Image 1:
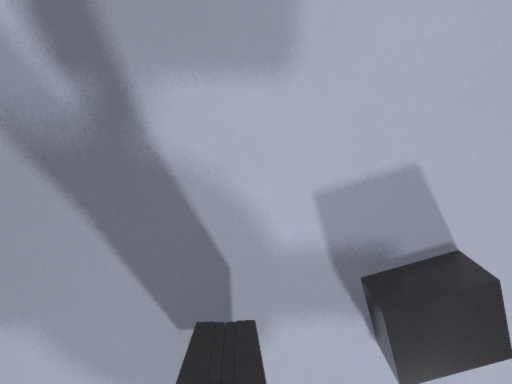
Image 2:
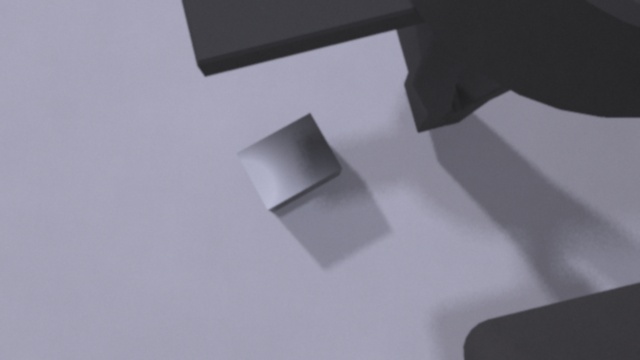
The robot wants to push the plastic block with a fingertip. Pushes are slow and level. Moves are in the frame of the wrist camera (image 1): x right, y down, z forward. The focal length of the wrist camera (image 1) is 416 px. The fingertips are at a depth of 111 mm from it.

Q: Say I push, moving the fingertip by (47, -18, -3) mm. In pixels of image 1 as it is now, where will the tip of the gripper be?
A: (406, 288)

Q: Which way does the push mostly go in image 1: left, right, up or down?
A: right

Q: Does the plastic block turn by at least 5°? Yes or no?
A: Yes
